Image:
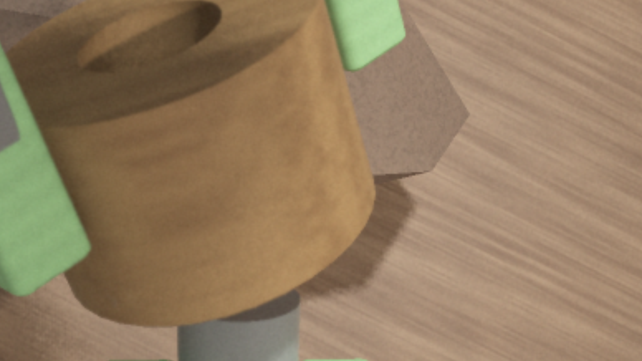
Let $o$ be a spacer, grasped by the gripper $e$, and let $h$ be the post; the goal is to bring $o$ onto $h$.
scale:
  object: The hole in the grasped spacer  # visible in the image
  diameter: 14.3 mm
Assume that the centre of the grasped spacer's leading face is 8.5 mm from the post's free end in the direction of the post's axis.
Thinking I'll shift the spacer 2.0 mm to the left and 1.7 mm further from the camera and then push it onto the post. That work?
Not yet. That move goes the wrong way. Tilt the spacer's tail end 18 deg to the right and 13 deg further from the camera, pivoting on its leading end. Shift the spacer 2.0 mm to the right and 1.7 mm further from the camera. Then slide it straight on.
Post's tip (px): (239,297)
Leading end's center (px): (220,227)
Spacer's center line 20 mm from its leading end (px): (156,53)
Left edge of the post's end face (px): (177,297)
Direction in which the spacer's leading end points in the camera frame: [0.27, 0.78, 0.56]
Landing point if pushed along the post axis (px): (219,303)
